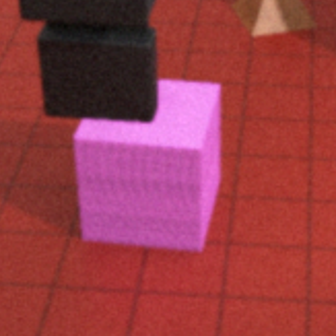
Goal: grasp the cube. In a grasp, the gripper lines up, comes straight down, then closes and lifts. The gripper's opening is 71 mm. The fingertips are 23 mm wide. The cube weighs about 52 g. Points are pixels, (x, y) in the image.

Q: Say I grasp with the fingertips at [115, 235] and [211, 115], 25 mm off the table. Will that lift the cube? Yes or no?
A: Yes
